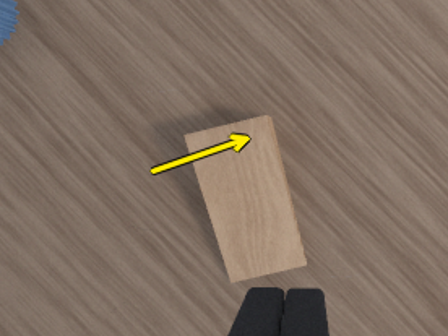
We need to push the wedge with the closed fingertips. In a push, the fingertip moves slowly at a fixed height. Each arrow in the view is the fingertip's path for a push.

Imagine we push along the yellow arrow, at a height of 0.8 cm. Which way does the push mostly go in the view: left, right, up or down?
right

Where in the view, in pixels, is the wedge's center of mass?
[244, 181]

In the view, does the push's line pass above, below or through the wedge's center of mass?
Above it

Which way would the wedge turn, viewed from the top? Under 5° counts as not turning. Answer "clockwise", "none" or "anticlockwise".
clockwise
